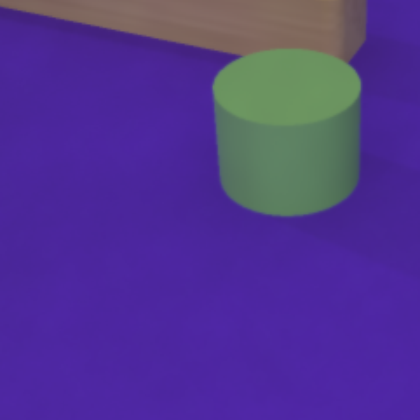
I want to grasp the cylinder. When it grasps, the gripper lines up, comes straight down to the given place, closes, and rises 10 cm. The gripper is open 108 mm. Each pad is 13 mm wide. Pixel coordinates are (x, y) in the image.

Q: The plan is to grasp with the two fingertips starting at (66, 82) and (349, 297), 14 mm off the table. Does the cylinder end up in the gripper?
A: No
